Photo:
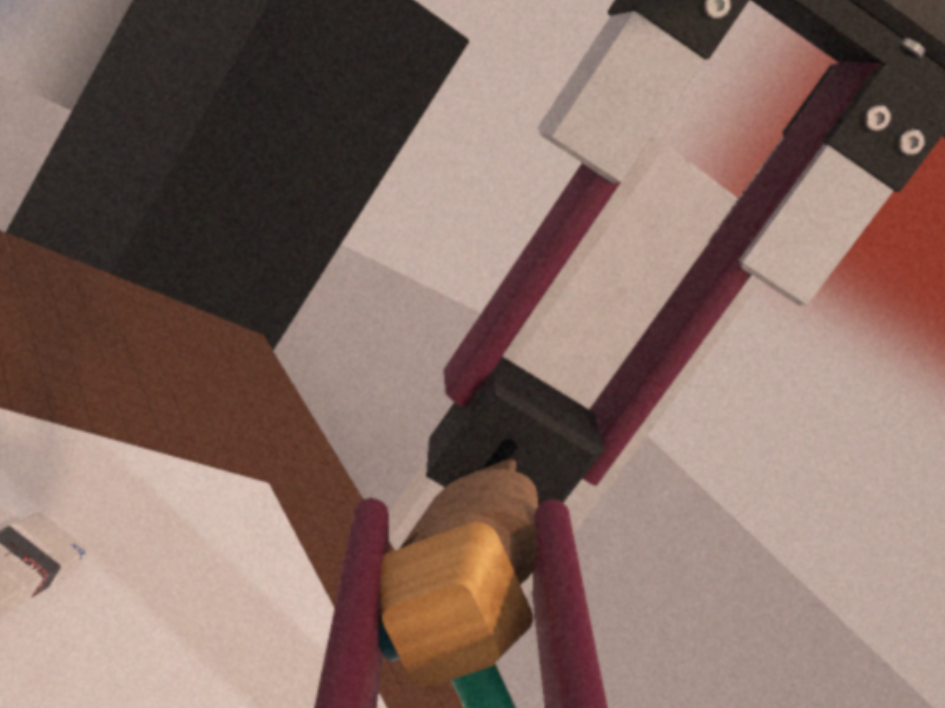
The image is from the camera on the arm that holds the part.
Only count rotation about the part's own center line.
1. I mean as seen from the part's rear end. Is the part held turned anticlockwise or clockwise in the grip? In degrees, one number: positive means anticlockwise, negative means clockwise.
25
